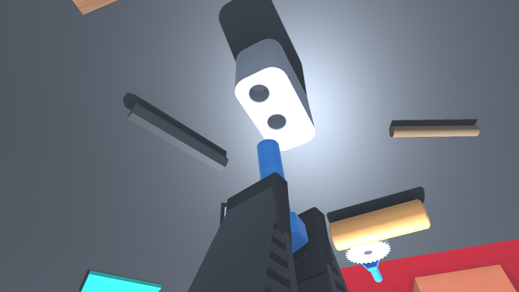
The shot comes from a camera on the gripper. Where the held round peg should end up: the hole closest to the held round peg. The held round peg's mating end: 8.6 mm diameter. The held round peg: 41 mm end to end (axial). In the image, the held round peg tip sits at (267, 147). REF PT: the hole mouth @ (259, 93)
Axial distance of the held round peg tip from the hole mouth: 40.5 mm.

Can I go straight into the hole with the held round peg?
Not yet. Tilt the held round peg's rear end 3 deg left and 2 deg toward the camera, pivoting on its tip. Move the held round peg 2 mm left and 2 mm away from the camera. Then push it straight in.

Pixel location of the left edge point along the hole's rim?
(249, 94)

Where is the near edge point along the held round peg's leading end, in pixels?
(267, 139)

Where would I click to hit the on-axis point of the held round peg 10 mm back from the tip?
(270, 166)

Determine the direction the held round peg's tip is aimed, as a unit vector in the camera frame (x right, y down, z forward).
[-0.09, -0.71, 0.70]

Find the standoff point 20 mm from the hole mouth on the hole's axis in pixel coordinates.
(260, 119)

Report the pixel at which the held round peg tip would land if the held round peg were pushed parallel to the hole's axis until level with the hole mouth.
(263, 90)

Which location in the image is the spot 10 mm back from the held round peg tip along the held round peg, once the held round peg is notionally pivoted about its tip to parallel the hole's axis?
(269, 165)

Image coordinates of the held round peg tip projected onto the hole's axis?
(262, 151)
